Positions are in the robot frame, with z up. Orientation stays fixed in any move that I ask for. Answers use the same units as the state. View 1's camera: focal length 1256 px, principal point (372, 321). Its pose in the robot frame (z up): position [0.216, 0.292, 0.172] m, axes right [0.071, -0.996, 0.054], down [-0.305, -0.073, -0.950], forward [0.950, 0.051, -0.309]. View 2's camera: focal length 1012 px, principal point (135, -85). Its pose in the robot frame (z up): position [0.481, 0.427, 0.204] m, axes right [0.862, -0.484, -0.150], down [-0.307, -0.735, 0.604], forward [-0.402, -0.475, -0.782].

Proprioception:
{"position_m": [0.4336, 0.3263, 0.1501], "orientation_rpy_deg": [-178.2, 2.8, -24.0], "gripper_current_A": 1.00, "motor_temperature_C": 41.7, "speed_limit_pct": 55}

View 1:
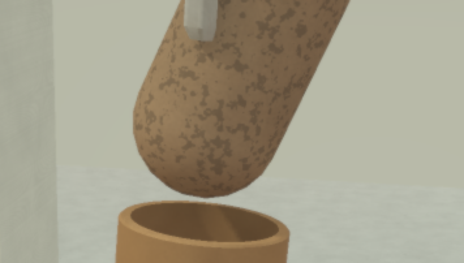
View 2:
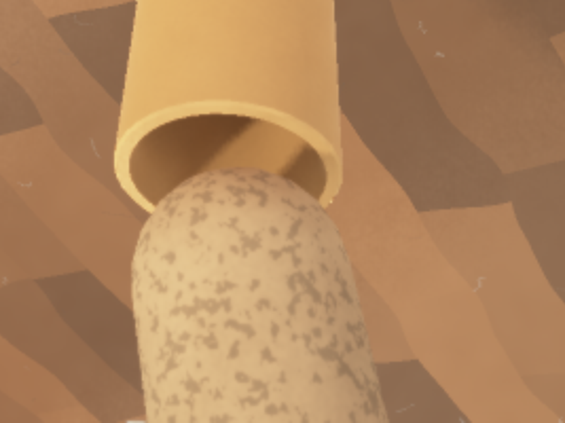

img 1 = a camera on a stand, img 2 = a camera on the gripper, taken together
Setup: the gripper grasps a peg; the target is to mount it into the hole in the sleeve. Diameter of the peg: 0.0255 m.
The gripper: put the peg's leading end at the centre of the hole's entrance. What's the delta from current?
[-0.0026, -0.0056, -0.0049]
